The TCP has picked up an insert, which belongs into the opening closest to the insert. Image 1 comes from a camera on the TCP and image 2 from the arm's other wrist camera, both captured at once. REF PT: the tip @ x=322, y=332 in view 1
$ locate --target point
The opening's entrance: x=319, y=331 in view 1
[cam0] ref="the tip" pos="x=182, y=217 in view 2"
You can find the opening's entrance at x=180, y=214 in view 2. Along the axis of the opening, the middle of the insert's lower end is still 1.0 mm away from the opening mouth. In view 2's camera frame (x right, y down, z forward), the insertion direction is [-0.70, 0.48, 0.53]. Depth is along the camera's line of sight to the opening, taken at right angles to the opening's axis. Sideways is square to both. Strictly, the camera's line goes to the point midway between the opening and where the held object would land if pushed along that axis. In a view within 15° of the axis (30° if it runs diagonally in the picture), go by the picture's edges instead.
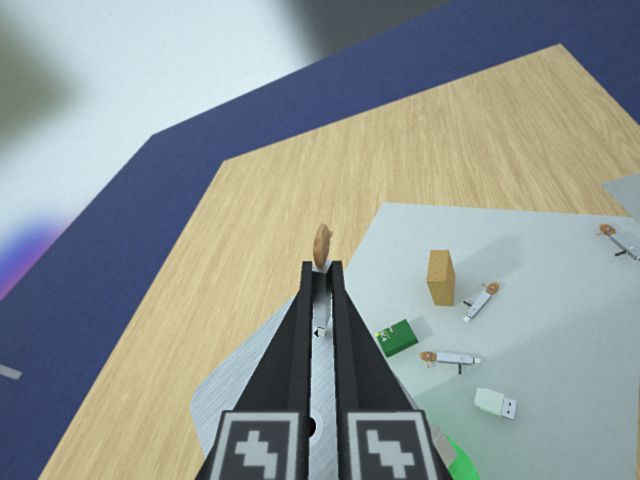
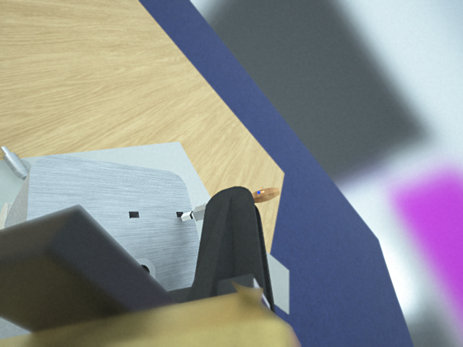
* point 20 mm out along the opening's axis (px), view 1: x=298, y=307
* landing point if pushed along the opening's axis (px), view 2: x=181, y=218
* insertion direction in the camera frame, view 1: [0.41, 0.64, 0.64]
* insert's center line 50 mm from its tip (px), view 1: x=321, y=233
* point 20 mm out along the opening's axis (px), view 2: x=203, y=198
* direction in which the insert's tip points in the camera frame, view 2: [-0.94, 0.29, 0.20]
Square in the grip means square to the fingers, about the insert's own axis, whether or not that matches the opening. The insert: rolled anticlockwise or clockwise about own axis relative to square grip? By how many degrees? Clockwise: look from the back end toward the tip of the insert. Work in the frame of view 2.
Hard to tell from this view: probably between 23 degrees clockwise and 7 degrees anticlockwise. A closer look or another angle would help.
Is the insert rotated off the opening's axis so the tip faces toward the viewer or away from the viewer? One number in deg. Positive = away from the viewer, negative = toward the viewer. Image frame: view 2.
-21
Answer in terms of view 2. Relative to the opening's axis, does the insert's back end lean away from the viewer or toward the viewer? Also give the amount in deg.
away, 21 degrees
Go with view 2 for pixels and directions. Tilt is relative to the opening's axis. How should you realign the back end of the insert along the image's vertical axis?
Tilt it up
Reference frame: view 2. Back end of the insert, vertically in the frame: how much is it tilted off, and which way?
16°, down
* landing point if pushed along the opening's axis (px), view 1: x=323, y=333
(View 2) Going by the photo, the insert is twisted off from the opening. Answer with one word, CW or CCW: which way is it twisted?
CCW
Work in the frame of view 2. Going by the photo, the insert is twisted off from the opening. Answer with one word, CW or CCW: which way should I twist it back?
CW
